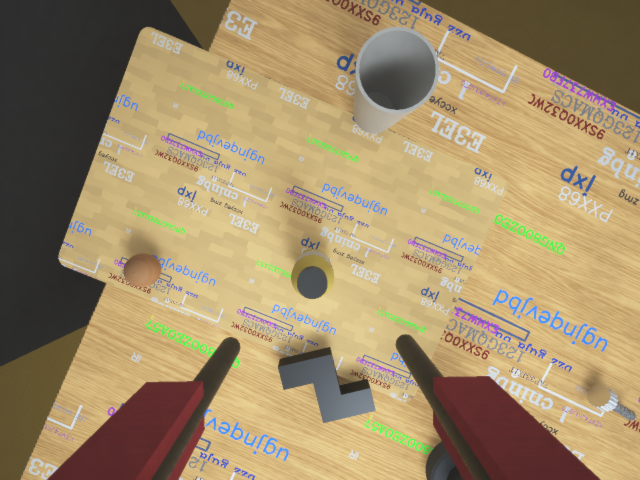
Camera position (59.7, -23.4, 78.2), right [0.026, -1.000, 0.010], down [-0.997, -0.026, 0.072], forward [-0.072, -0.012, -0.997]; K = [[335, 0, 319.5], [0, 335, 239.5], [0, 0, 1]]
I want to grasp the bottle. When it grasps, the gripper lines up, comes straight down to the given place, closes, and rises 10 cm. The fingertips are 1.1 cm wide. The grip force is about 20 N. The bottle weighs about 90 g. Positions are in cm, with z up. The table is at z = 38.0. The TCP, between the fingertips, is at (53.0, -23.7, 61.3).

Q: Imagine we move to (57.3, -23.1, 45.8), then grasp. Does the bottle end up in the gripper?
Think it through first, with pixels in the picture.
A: Open fingertips: (270, 240) and (353, 238)
Their height above the table: 7.8 cm
Way in: clear.
Between the pads: nothing. They close 1.5 cm to the side of it.
Answer: No

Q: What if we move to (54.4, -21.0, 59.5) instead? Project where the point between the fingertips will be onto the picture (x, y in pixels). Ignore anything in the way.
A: (270, 308)

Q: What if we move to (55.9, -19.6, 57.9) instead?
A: (252, 276)
